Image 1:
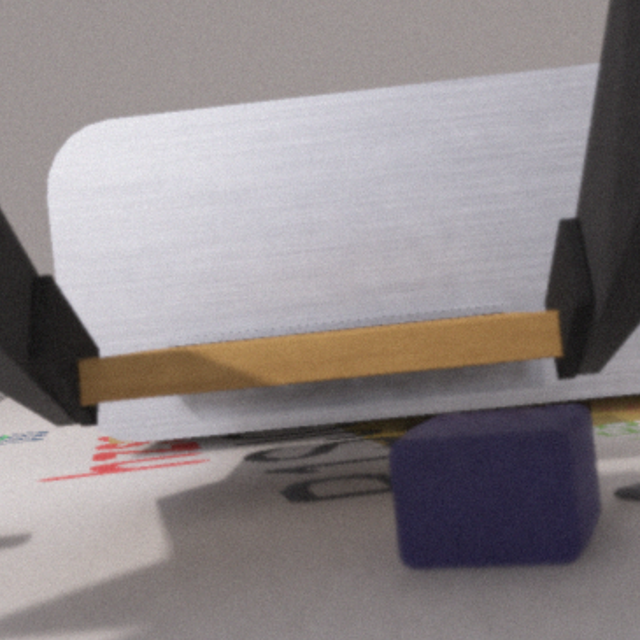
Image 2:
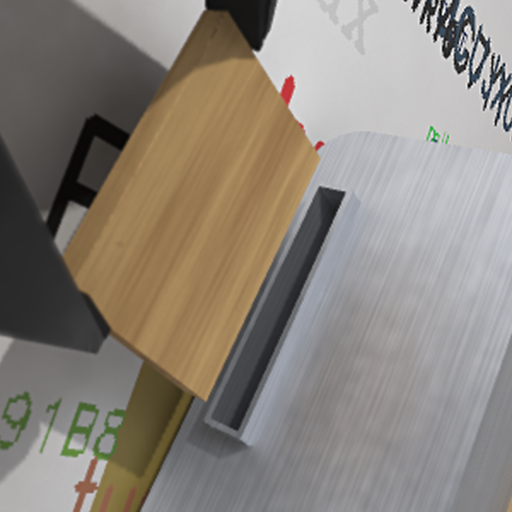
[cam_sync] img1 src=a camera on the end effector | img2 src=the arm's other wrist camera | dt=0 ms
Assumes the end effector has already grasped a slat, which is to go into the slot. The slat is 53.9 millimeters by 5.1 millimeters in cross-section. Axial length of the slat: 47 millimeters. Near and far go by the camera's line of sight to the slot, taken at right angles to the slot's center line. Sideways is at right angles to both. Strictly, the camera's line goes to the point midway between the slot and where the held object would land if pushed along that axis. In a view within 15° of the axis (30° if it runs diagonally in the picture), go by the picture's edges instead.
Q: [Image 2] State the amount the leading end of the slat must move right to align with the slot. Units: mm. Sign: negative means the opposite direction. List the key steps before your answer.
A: Leading end at (256, 270), slot at (281, 300)
Gap along the axis ≈ 15.0 mm
Pushed straight in, it lands at (284, 301)
Its miss has a component of 1.3 px right
Scale that way ≈ 4.77 px/mm
Offset = 1.3 / 4.77 = 0.3 mm
So: -0.3
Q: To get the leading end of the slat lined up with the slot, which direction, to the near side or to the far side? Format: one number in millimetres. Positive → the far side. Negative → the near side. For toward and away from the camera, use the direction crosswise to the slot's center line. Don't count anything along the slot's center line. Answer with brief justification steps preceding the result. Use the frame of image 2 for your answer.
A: Leading end at (256, 270), slot at (281, 300)
Gap along the axis ≈ 15.0 mm
Pushed straight in, it lands at (284, 301)
Its miss has a component of 3.2 px to the near side
Scale that way ≈ 4.14 px/mm
Offset = 3.2 / 4.14 = 0.8 mm
So: 0.8
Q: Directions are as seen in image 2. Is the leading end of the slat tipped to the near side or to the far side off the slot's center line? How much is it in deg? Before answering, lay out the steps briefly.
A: If it were straight, the slat would be seen about 35° from end-on
It's seen about 35° from end-on
Its tail end leans 35 - 35 = 0°
So: 0°
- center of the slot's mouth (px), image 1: (337, 350)
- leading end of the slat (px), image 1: (333, 347)
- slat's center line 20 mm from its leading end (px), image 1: (327, 351)
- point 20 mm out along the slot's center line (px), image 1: (332, 353)
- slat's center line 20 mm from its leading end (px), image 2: (212, 221)
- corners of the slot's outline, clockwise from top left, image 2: (318, 185), (346, 191), (237, 431), (210, 418)
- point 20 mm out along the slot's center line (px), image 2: (243, 257)
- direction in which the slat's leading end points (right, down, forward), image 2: [0.48, 0.55, 0.68]
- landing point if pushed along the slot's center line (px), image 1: (337, 345)
